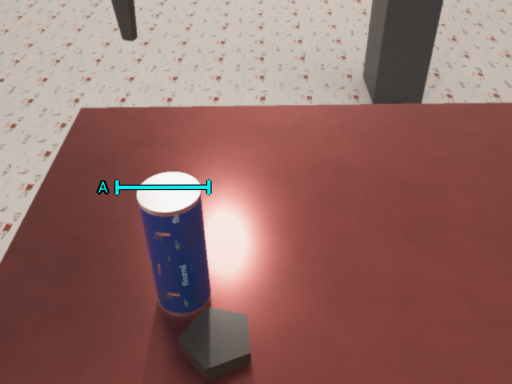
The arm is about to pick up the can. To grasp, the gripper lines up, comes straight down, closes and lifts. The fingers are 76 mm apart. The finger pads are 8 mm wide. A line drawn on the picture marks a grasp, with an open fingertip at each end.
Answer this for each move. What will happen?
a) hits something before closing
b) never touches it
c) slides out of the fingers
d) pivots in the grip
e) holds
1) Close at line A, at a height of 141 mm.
b
